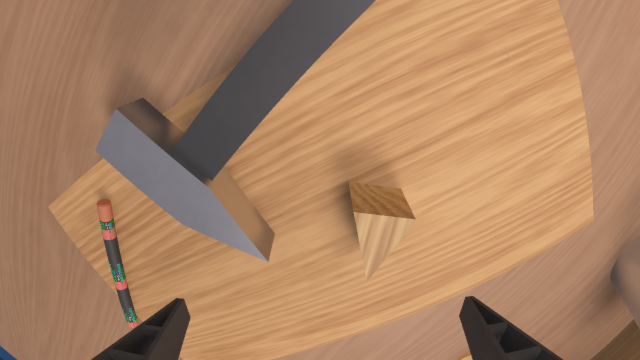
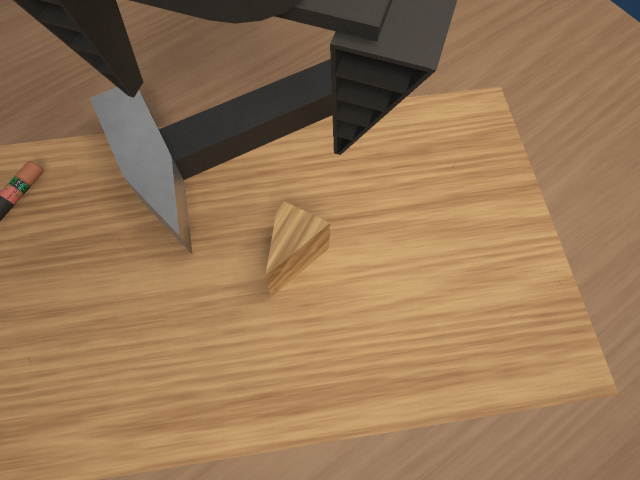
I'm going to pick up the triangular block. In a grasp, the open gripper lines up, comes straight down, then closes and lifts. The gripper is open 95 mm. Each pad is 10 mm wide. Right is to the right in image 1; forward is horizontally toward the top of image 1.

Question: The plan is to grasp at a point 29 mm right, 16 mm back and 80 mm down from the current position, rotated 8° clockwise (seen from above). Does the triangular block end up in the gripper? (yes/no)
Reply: yes
